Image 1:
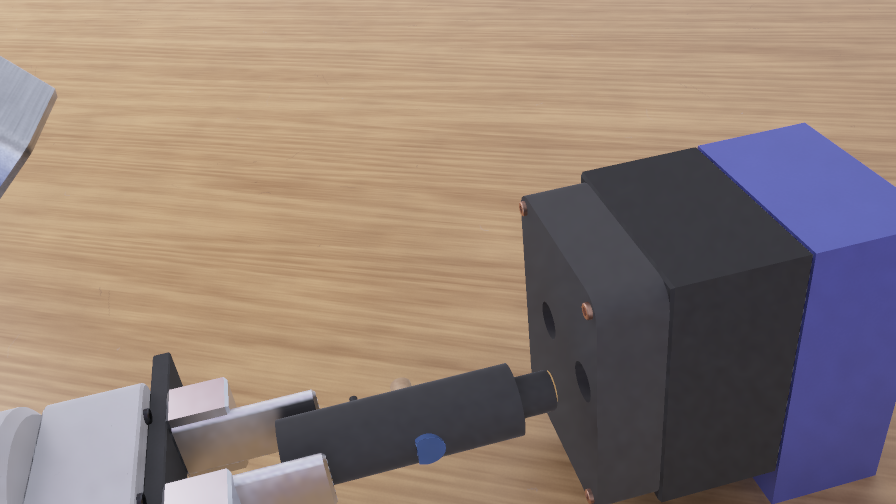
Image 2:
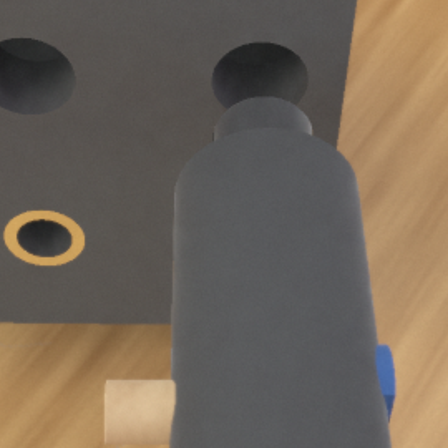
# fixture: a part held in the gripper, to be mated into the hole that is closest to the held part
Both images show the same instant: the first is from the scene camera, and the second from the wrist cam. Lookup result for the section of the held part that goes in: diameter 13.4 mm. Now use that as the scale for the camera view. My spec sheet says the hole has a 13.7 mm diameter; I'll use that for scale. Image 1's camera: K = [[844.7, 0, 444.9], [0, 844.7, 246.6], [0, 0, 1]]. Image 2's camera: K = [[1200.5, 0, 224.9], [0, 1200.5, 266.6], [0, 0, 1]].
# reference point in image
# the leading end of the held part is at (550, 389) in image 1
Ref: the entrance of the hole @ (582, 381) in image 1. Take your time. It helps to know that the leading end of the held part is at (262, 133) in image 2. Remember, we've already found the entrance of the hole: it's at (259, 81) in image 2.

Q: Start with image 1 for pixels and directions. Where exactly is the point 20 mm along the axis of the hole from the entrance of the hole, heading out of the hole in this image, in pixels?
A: (523, 396)

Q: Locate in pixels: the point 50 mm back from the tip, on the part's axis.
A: (399, 428)

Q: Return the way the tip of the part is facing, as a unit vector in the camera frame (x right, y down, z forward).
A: [0.97, -0.22, 0.14]

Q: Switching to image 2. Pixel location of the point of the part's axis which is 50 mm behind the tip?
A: (279, 444)

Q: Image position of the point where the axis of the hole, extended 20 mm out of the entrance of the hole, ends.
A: (265, 179)

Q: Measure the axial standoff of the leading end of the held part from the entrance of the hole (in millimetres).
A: 11.0 mm

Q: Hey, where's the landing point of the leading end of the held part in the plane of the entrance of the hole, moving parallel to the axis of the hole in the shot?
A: (259, 81)

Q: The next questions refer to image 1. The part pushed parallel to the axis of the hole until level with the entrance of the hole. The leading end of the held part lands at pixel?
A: (582, 381)
